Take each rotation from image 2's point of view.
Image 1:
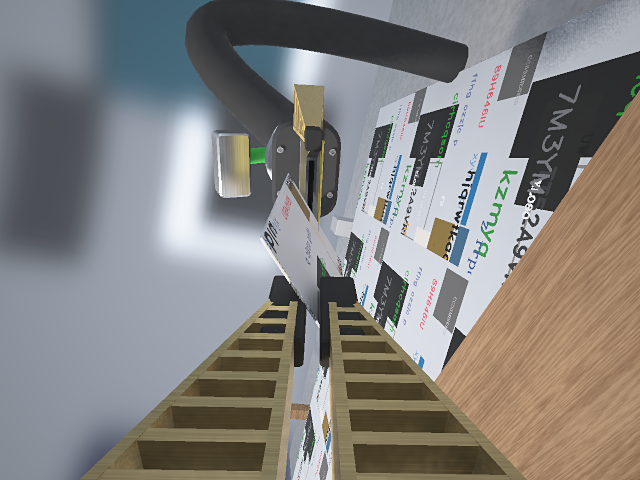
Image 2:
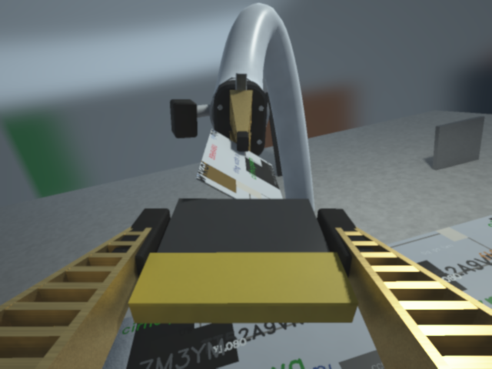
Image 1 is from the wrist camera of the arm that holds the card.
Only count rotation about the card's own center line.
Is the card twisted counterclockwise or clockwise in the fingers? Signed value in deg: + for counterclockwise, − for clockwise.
-30.9

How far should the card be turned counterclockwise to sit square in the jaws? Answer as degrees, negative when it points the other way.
30.9
